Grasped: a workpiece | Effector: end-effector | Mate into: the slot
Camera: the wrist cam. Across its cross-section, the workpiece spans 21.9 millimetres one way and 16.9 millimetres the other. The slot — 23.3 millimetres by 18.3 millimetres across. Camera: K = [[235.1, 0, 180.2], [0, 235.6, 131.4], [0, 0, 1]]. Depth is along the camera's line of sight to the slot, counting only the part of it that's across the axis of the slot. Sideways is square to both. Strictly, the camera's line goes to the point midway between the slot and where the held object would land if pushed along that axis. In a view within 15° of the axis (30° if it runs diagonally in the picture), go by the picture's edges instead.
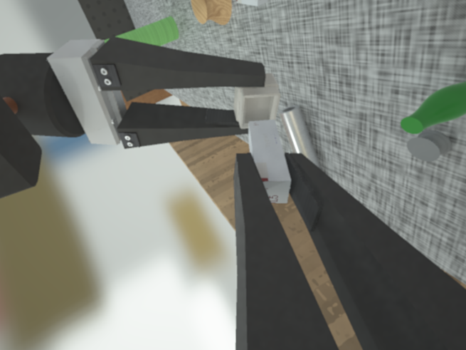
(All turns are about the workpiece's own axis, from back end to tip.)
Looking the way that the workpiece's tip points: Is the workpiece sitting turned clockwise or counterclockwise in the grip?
counterclockwise
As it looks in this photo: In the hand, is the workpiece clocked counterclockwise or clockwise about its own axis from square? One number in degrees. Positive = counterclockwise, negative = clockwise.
+10.0
